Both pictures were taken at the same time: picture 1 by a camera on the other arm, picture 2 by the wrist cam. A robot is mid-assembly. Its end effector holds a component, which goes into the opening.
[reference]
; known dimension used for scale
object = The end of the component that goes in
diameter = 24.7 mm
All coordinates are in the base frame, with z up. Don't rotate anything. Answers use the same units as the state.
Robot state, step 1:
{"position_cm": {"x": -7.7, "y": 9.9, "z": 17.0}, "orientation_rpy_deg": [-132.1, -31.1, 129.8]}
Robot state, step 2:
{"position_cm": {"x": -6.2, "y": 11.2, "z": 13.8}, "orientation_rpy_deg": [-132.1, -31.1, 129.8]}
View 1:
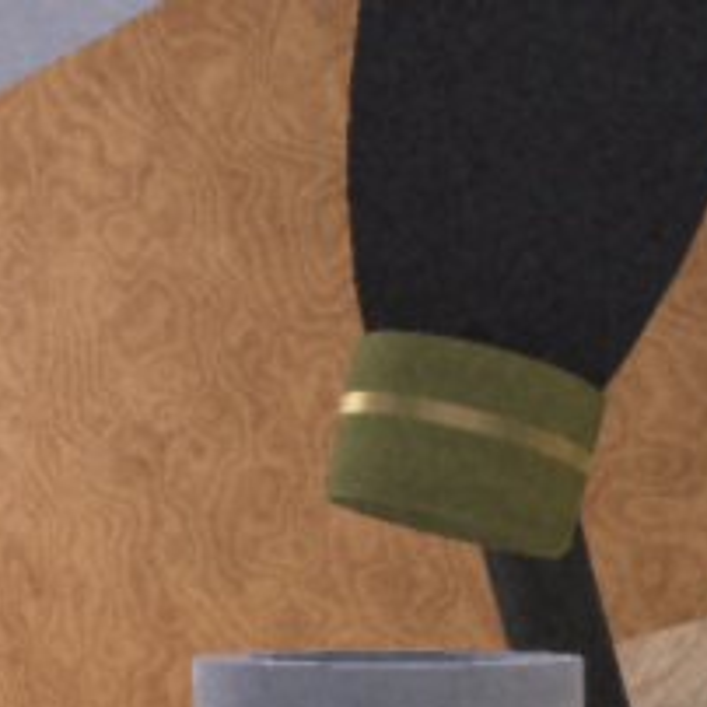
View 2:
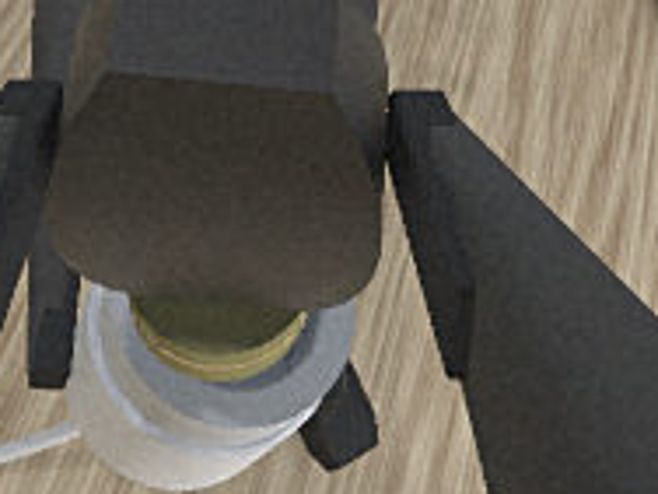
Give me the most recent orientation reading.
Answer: [-132.1, -31.1, 129.8]
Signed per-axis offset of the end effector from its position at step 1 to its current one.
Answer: {"x": 1.5, "y": 1.3, "z": -3.2}
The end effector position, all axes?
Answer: {"x": -6.2, "y": 11.2, "z": 13.8}
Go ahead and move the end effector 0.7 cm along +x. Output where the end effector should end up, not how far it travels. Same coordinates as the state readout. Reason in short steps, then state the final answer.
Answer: Now at {"x": -6.2, "y": 11.2, "z": 13.8}
Move by {"x": 0.7, "y": 0.0, "z": 0.0}
x: -6.2 + 0.7 = -5.5
y: 11.2 + 0.0 = 11.2
z: 13.8 + 0.0 = 13.8
=> {"x": -5.5, "y": 11.2, "z": 13.8}
